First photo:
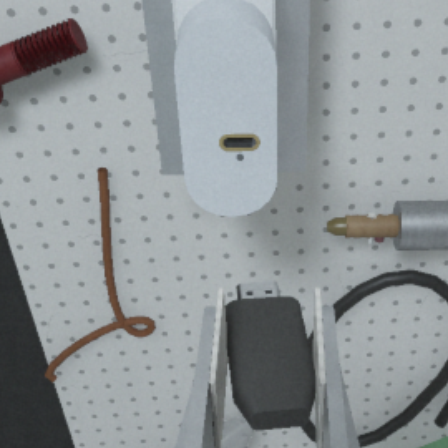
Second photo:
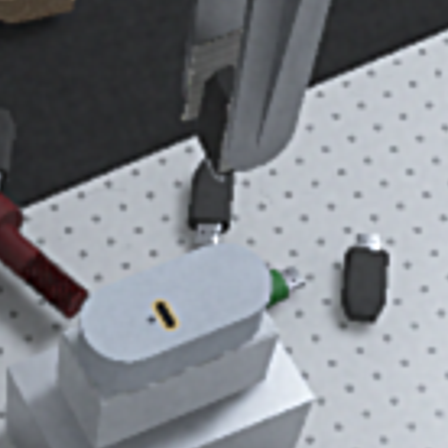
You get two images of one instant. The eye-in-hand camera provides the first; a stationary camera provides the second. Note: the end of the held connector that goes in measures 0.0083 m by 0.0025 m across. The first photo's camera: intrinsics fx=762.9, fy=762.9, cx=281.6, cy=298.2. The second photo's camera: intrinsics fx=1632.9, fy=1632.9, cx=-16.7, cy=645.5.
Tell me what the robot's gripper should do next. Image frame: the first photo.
Tilt the held connector's rear end 5° left and 4° closer to the camera, pivoting on its tip. Shift the held connector 3 mm left and 4 mm farther from the camera. Then push it straight in.
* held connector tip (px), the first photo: (257, 285)
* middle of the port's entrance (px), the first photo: (239, 142)
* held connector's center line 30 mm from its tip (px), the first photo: (277, 406)
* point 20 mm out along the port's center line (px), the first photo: (240, 182)
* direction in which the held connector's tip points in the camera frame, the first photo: [-0.14, -0.68, 0.72]
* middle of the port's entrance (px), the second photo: (165, 314)
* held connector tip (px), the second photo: (215, 166)
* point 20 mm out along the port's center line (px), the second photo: (173, 272)
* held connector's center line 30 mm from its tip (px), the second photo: (231, 92)
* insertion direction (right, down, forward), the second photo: [0.00, 0.37, 0.93]
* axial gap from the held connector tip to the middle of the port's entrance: 65 mm
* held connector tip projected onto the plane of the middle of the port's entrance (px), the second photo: (182, 318)
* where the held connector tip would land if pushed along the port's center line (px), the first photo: (250, 129)
